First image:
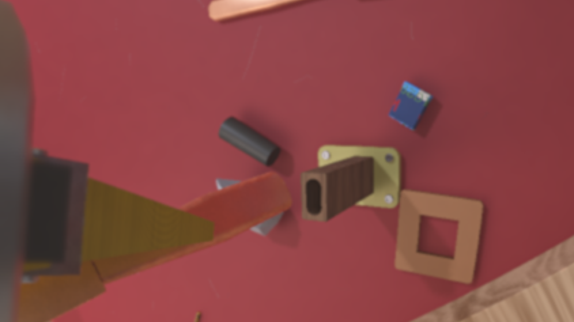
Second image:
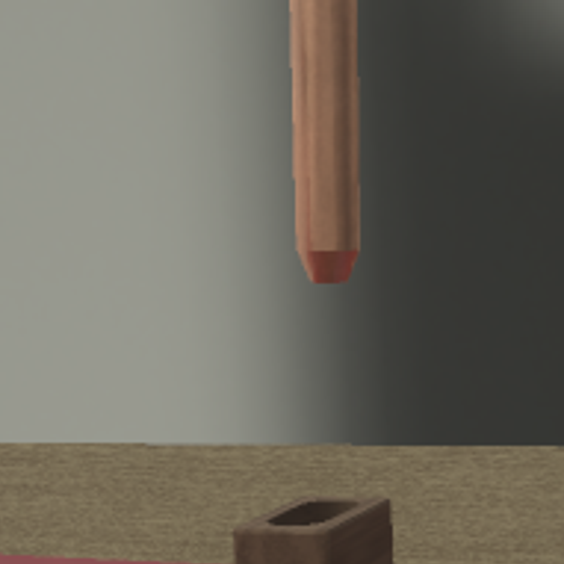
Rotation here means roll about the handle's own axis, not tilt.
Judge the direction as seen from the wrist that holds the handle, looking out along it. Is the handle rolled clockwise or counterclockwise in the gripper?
counterclockwise
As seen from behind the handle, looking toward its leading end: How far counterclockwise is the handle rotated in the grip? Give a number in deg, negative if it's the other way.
27
